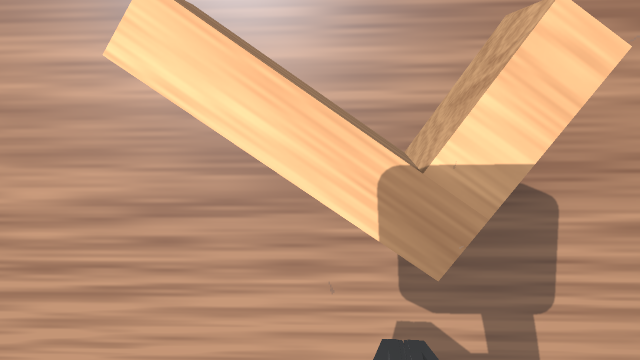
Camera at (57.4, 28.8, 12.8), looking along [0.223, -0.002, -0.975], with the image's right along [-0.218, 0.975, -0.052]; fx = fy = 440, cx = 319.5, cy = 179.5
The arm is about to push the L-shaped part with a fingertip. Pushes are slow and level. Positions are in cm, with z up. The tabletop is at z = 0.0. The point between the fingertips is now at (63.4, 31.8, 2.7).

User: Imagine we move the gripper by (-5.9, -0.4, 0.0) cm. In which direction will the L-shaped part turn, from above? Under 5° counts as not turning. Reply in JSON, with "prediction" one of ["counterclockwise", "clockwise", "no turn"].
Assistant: {"prediction": "counterclockwise"}

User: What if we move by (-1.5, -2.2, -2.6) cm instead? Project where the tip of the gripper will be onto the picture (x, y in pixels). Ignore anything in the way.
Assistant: (333, 238)

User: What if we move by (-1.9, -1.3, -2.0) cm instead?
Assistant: (366, 238)
